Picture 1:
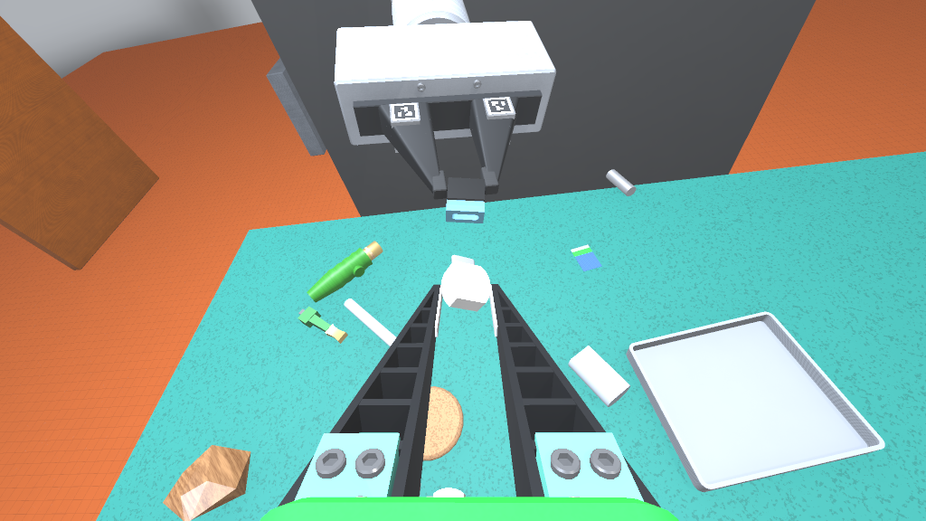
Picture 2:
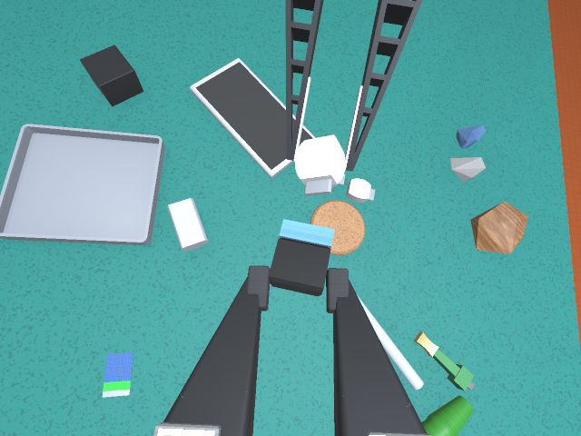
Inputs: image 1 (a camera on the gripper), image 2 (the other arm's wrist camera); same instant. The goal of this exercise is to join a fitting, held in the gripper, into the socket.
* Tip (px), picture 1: (462, 258)
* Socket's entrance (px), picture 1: (464, 217)
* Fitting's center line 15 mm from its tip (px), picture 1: (465, 283)
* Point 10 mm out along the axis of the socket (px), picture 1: (464, 232)
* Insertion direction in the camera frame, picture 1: [0.03, -0.85, 0.53]
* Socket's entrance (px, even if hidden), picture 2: (308, 229)
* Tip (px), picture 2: (317, 193)
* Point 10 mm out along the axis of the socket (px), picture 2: (313, 207)
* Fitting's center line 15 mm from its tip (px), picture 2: (320, 164)
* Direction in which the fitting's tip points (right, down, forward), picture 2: [-0.11, 0.93, -0.36]
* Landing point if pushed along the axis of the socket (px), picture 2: (308, 236)
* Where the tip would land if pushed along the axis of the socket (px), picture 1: (464, 225)
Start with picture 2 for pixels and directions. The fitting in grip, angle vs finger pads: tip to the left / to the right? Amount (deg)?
Right, 5°
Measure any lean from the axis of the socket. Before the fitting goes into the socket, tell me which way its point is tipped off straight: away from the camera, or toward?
Away
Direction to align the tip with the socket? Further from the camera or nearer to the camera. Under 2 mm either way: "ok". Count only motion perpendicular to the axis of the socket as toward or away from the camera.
Nearer
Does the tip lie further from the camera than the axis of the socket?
Yes
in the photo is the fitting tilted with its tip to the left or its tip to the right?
right
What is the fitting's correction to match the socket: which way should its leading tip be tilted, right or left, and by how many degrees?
Left, 6 degrees
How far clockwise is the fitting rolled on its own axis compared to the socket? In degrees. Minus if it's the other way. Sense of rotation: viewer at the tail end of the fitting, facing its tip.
+24
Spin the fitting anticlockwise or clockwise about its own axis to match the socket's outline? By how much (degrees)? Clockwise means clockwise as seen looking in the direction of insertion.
Anticlockwise, 24°
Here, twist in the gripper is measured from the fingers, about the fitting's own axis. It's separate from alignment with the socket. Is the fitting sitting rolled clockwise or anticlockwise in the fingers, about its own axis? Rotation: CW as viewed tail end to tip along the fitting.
Clockwise
